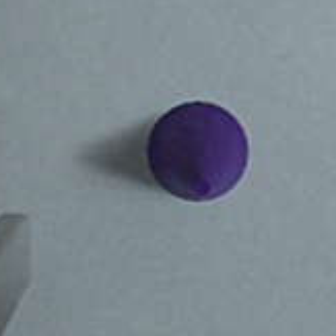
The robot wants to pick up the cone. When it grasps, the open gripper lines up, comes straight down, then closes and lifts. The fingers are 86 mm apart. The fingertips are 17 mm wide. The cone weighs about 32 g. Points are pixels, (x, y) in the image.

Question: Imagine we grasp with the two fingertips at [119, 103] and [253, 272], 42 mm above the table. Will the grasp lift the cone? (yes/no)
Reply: yes
